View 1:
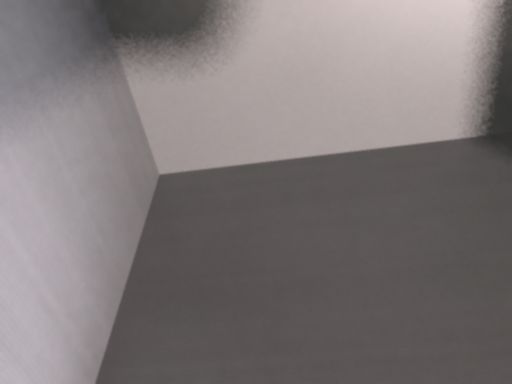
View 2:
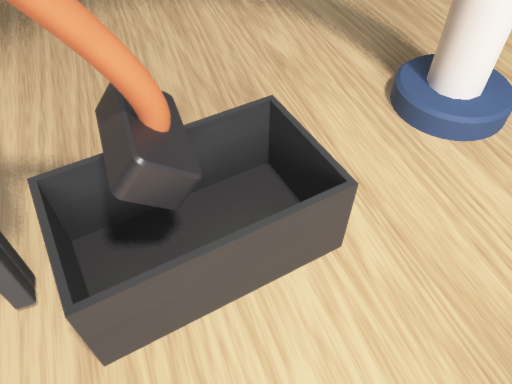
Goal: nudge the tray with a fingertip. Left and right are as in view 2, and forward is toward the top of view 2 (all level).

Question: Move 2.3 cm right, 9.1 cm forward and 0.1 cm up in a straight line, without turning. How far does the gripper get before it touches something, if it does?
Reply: About 2.7 cm
